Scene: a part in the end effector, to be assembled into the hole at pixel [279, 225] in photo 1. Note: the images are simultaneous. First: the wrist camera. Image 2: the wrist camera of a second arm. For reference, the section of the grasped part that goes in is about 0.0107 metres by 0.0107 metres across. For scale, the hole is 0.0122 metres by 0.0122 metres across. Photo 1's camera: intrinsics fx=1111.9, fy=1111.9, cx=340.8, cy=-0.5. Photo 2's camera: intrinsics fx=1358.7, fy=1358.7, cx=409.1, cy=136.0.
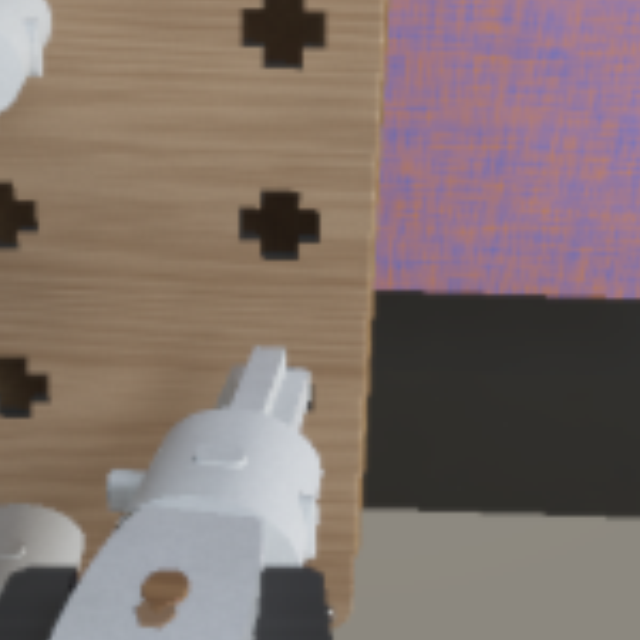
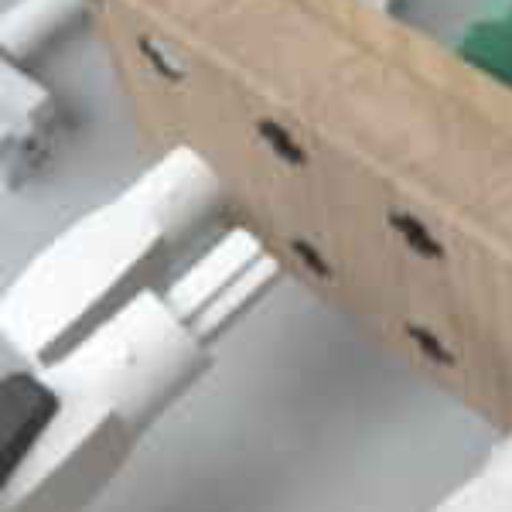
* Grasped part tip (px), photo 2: (262, 252)
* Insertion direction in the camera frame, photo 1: [0.01, -0.36, 0.93]
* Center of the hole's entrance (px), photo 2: (281, 142)

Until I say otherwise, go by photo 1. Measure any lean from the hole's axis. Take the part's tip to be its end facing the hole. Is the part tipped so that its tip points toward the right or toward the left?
Its tip points toward the right.

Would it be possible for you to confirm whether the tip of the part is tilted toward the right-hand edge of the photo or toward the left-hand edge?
It is tilted toward the right-hand edge.
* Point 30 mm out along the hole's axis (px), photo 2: (164, 256)
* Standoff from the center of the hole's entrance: 18.9 mm

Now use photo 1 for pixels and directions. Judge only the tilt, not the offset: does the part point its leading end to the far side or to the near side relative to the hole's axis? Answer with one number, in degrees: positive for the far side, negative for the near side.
7
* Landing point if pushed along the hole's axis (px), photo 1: (279, 297)
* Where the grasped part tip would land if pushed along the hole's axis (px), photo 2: (335, 179)
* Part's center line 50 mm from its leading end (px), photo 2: (37, 459)
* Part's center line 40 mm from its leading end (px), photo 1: (192, 593)
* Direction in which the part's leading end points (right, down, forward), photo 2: [0.72, -0.66, 0.22]

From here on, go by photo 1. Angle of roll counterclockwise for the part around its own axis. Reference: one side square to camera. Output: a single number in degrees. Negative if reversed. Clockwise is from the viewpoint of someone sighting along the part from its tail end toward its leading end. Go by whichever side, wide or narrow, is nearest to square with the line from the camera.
18

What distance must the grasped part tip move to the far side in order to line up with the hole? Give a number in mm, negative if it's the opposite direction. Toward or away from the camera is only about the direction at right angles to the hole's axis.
-13.0

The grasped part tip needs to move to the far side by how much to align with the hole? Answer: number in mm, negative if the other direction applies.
-13.0
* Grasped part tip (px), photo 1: (271, 380)
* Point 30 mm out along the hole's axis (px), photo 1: (265, 355)

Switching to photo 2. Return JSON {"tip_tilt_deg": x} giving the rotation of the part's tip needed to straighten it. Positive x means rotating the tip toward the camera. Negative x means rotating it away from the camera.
{"tip_tilt_deg": -11}

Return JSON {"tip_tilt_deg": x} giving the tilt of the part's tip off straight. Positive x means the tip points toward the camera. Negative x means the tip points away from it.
{"tip_tilt_deg": 11}
